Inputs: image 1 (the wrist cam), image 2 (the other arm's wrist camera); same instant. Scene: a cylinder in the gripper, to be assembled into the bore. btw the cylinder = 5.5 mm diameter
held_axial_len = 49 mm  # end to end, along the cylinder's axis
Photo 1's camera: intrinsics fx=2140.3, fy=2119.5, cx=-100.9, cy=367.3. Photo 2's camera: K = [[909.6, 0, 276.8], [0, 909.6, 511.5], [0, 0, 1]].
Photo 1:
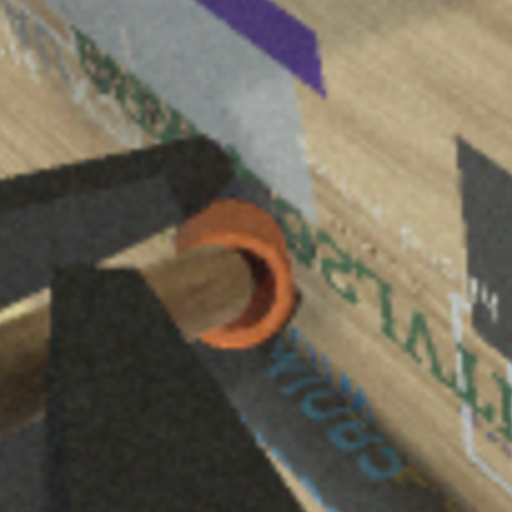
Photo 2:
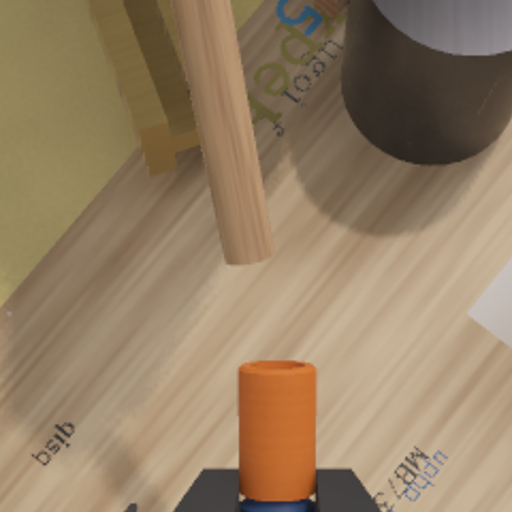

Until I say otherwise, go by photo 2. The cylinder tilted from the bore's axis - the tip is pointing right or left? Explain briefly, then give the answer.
Tip at (249, 257)
20 mm back along its center line: (210, 53)
If it were straight, that would be at (248, 52)
The difference has a component of 35.9 px left
At about 10.12 px/mm, that's 35.9 / 10.12 = 3.5 mm
Its tail end leans asin(3.5 / 20) = 10° that way, so its tip points right
=> Right
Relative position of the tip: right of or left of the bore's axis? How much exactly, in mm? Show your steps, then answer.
Tip at (249, 257), bore at (277, 365)
Gap along the axis ≈ 11.6 mm
Pushed straight in, it lands at (250, 365)
Its miss has a component of 26.4 px left
Scale that way ≈ 8.96 px/mm
Offset = 26.4 / 8.96 = 2.9 mm
=> Left, 2.9 mm
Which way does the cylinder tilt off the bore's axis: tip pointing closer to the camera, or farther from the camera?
Farther
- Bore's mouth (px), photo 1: (232, 289)
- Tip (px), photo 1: (212, 283)
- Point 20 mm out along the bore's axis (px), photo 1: (237, 347)
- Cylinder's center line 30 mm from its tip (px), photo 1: (47, 357)
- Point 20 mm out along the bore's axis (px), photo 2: (277, 174)
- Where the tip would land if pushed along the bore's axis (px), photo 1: (211, 254)
